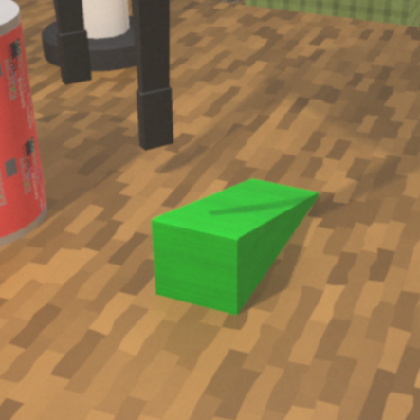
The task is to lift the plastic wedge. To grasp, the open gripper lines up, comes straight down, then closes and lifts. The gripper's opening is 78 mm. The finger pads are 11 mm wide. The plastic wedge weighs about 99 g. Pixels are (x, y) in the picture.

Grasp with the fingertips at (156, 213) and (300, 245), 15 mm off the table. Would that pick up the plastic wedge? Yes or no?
Yes
